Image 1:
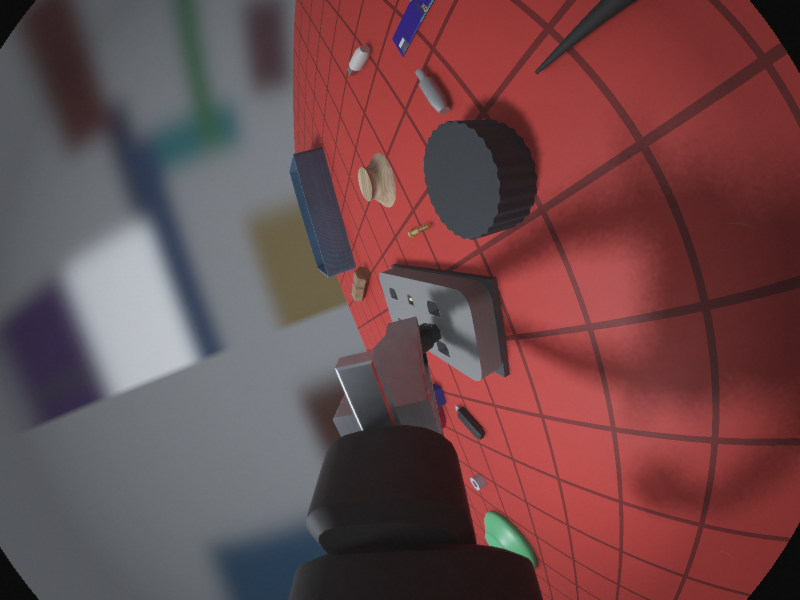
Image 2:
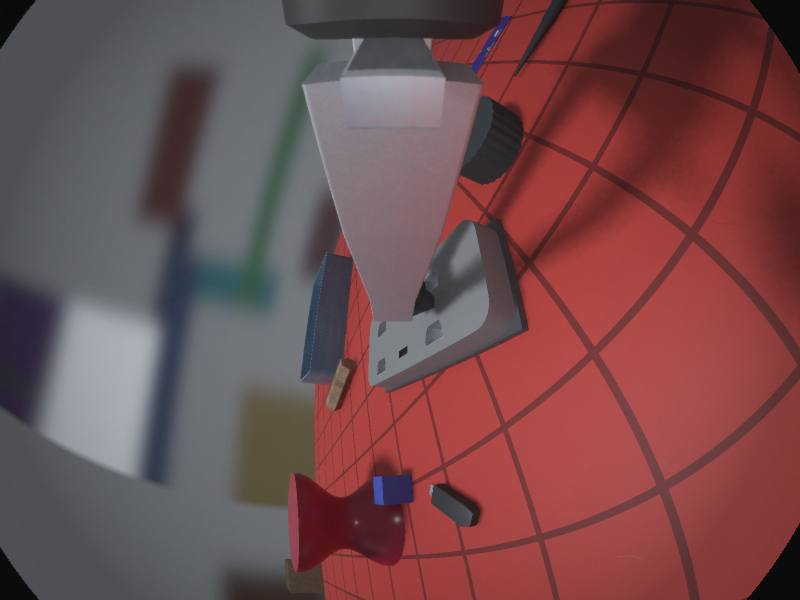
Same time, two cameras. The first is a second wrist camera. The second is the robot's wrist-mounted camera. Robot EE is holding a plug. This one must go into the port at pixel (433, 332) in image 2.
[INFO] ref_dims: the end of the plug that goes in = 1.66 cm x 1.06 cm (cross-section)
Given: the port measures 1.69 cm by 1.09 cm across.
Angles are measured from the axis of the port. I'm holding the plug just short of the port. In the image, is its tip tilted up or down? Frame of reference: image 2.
Down

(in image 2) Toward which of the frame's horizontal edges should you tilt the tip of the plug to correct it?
Toward the top edge

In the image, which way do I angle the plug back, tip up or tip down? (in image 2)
Tip up

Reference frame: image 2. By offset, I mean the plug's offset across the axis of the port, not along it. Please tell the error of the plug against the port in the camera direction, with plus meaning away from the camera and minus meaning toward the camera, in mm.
+8.6 mm

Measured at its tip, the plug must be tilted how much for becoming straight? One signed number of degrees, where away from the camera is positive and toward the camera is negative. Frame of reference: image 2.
-17°

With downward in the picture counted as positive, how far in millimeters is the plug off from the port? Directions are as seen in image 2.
-14.5 mm

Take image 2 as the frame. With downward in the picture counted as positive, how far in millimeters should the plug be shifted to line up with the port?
+14.5 mm
